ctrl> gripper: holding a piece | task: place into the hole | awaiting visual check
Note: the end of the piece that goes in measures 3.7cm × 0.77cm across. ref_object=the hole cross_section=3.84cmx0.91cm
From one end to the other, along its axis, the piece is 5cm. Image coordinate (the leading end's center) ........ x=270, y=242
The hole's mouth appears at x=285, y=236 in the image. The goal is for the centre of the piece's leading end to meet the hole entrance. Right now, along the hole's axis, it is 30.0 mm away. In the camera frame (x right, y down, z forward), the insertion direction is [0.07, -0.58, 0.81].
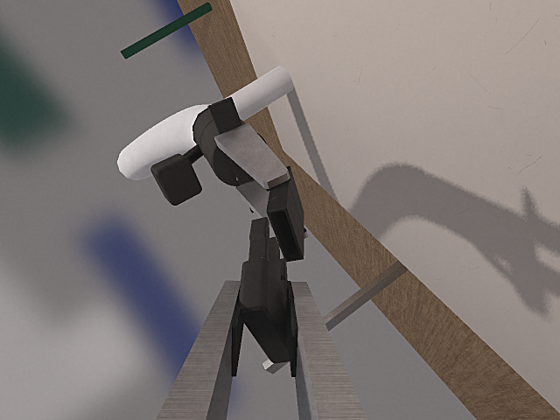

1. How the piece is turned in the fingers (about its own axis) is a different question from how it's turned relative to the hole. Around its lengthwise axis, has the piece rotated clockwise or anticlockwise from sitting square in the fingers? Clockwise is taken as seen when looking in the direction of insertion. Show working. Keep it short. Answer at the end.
Across its leading end, its midline runs from x=262, y=244 to x=277, y=241
Square in the fingers, that would run from x=262, y=242 to x=277, y=242
So it's rolled about 19° anticlockwise
Final answer: Anticlockwise
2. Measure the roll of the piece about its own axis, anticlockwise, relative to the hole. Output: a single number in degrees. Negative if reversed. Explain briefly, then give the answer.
Across its leading end, its midline runs from x=262, y=244 to x=277, y=241
Matched to the hole, that would run from x=262, y=244 to x=277, y=241
So it's rolled about 0°
Final answer: 0
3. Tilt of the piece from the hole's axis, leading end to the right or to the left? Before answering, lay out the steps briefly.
Leading end at x=270, y=242
30 mm back along its center line: x=269, y=294
If it were straight, that would be at x=263, y=290
The difference has a component of 6.3 px to the right
At about 2.4 px/mm, that's 6.3 / 2.4 = 2.6 mm
Its tail end leans asin(2.6 / 30) = 5° that way, so its leading end points to the left
Final answer: Left
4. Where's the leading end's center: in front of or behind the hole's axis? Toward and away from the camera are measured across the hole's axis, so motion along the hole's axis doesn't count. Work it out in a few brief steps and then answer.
Leading end at x=270, y=242, hole at x=285, y=236
Gap along the axis ≈ 30.0 mm
Pushed straight in, it lands at x=275, y=207
Its miss has a component of 27.8 px toward the viewer
Scale that way ≈ 1.35 px/mm
Offset = 27.8 / 1.35 = 20.6 mm
Final answer: In front
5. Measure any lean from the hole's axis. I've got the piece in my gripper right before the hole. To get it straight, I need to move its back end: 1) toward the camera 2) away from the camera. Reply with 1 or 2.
1
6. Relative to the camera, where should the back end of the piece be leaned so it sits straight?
Toward the camera
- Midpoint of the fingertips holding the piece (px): x=265, y=299
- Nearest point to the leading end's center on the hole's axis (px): x=282, y=273
